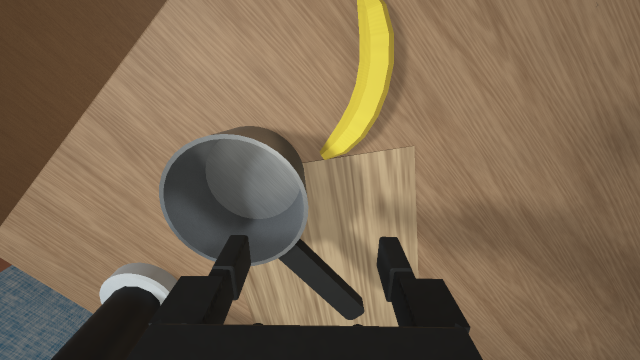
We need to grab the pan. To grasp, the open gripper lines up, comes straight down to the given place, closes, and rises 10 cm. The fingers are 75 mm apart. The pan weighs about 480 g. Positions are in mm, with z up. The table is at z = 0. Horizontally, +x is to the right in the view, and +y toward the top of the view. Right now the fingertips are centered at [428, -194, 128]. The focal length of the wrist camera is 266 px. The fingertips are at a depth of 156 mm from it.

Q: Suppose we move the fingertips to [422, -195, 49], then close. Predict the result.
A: It's held firmly, and lifts cleanly.

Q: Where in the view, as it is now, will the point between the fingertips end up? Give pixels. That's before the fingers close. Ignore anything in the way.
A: [308, 194]

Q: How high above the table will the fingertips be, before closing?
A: 49 mm
